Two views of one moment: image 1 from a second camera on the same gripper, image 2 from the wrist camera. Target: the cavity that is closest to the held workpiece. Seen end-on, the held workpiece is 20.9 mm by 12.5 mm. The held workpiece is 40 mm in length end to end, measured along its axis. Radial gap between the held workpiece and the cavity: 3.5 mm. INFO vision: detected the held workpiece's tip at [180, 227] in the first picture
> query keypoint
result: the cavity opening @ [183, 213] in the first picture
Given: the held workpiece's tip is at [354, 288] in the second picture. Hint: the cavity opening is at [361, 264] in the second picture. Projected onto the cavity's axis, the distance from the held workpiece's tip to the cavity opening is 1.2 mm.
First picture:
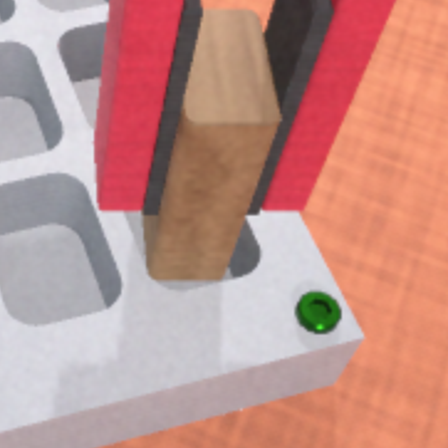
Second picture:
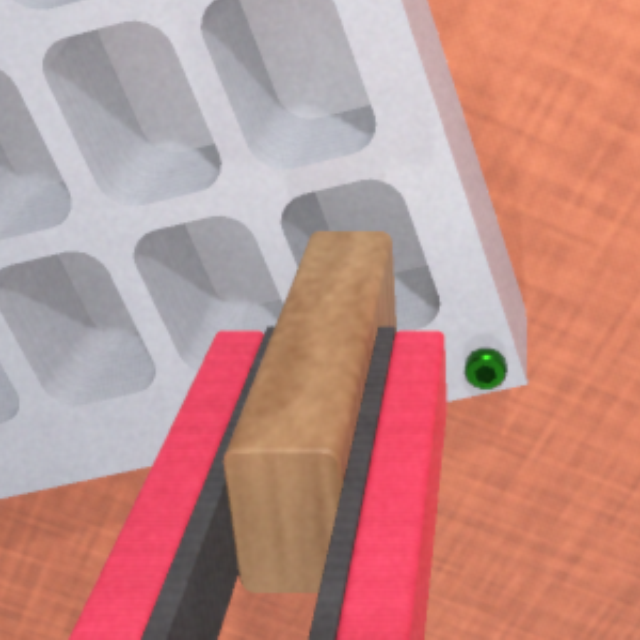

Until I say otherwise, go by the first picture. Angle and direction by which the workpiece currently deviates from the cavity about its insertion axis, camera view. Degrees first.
15.1° clockwise

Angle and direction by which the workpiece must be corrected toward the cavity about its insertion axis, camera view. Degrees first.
15.1° counterclockwise
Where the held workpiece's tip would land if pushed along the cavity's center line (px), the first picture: [179, 231]

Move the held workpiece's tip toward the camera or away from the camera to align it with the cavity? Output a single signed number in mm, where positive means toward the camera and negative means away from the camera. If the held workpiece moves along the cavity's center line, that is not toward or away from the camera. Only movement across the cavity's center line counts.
-4

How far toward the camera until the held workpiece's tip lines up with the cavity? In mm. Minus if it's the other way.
-4
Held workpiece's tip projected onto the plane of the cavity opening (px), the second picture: [355, 283]
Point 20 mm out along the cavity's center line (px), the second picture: [335, 357]
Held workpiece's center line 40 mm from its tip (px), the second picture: [288, 523]

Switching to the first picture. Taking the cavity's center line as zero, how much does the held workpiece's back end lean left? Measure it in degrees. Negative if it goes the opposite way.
-0.1
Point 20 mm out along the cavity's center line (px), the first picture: [202, 141]

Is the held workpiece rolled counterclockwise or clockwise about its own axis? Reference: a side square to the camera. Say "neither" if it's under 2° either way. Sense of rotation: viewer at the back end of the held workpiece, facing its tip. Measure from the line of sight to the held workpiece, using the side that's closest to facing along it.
Counterclockwise
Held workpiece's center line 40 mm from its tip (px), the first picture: [223, 64]
